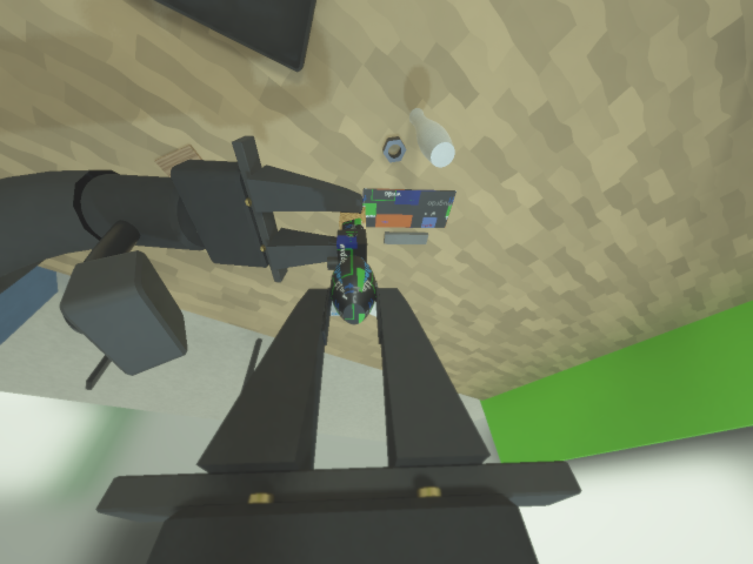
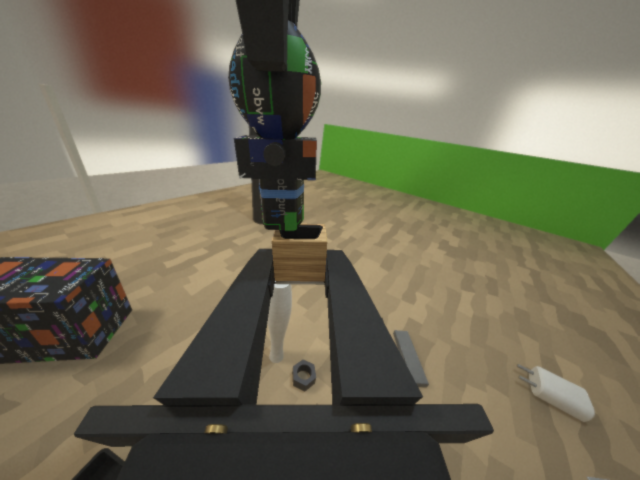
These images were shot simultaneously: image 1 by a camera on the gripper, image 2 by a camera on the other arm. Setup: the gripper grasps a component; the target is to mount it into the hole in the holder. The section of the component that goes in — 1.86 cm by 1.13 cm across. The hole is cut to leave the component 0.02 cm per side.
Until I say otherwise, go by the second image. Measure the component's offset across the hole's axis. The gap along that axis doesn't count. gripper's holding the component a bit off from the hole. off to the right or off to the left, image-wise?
to the left

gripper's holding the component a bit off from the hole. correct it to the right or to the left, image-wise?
to the right

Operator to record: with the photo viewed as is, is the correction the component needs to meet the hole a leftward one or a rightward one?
Rightward

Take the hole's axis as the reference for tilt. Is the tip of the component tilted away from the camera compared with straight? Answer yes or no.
no

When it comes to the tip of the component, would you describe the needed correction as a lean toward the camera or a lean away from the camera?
Away

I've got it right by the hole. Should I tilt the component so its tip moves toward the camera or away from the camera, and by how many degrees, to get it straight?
Tip away from the camera, 2°
